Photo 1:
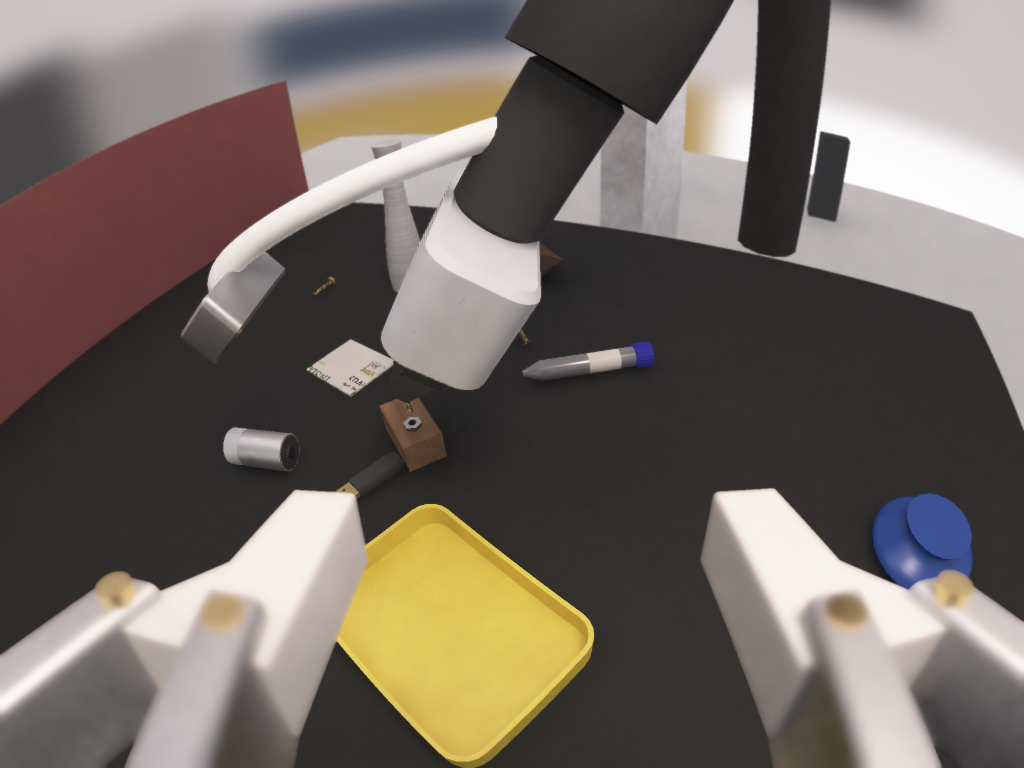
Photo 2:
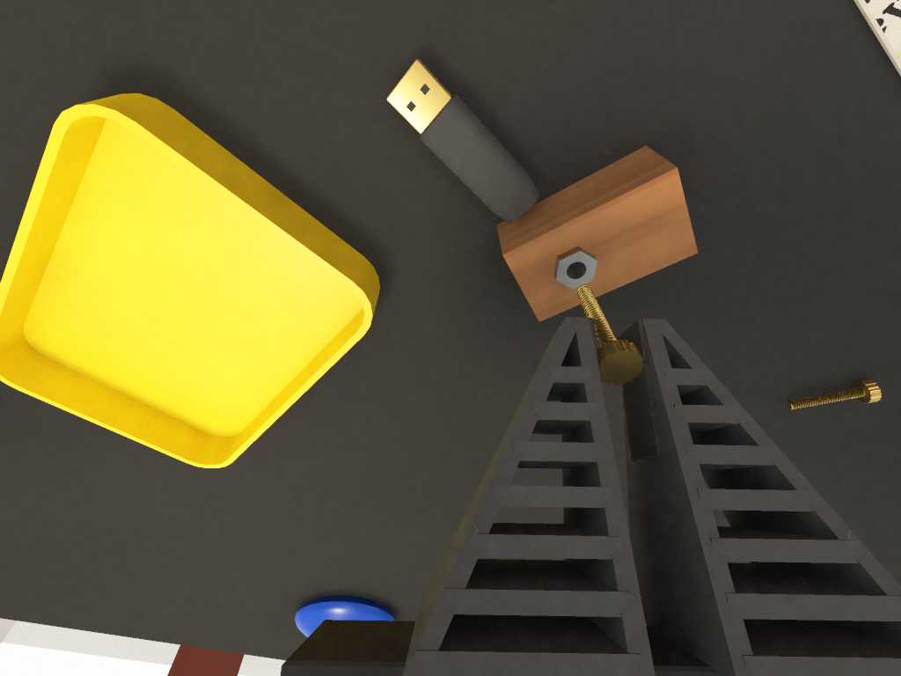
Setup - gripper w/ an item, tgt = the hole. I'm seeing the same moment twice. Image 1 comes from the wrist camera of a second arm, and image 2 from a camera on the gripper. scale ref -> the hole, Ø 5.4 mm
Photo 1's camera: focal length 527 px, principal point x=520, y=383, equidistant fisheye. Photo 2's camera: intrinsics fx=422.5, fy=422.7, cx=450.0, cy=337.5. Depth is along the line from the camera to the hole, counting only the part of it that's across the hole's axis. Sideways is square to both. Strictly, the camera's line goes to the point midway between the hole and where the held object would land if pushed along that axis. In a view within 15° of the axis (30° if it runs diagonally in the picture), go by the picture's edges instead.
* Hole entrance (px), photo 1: x=412, y=422
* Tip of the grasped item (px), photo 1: x=410, y=411
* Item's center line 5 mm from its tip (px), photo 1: x=408, y=405
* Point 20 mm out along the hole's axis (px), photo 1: x=406, y=398
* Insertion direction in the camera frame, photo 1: [0.06, 0.77, 0.63]
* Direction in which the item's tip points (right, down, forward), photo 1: [0.06, 0.77, 0.63]
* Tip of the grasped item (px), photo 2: x=583, y=291
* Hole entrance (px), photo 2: x=576, y=270
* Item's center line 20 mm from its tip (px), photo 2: x=605, y=337
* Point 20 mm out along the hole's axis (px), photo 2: x=595, y=310
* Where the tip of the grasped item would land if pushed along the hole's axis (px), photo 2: x=575, y=272
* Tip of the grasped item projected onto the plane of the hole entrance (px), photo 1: x=413, y=422

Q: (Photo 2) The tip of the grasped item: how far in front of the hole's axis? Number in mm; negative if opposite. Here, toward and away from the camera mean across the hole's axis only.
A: -0.3

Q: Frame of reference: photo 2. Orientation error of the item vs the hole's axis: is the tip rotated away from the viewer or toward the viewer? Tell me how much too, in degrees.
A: 0 deg
